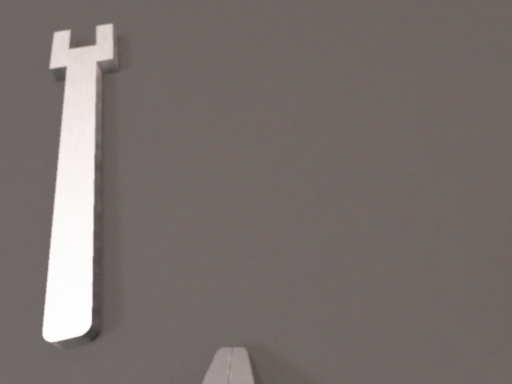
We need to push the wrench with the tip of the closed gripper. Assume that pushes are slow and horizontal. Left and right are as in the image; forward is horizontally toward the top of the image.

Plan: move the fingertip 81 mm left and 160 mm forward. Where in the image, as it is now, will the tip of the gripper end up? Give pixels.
(90, 34)

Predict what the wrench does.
It slides, and turns counterclockwise by about 10° (seen from above).
